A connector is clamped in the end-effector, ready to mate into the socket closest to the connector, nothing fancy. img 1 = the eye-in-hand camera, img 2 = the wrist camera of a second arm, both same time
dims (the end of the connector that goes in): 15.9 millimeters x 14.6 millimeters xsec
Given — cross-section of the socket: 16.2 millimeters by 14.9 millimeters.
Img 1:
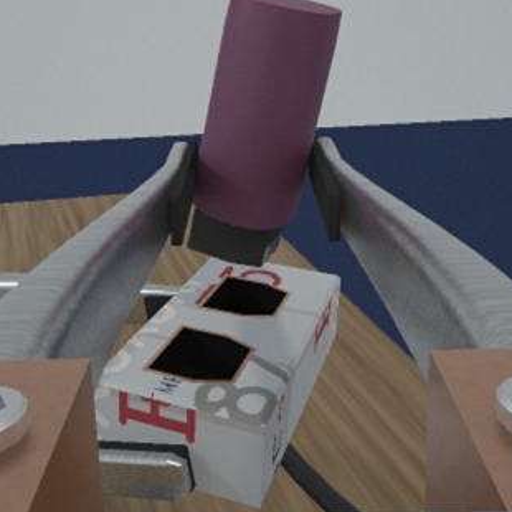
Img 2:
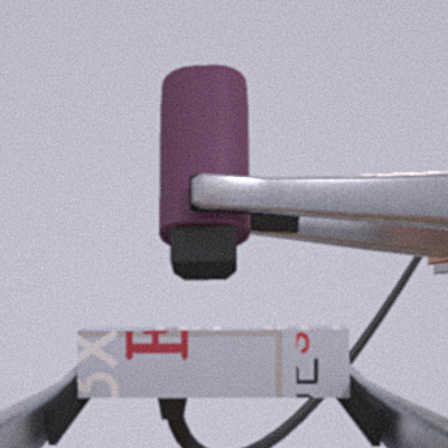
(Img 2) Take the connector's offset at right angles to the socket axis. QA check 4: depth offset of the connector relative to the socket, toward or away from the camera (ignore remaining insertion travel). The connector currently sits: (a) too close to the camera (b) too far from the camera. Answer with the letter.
a
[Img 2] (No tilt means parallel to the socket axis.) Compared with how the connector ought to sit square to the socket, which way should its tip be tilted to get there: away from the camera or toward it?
Away from the camera
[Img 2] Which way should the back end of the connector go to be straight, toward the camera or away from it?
Toward the camera, by 9°.
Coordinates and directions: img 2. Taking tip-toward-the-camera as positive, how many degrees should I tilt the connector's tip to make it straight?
-9 degrees
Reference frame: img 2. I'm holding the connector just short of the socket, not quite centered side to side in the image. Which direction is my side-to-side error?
Rightward.
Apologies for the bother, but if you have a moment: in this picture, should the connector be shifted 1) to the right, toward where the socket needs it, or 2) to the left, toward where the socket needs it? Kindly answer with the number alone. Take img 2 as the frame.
2
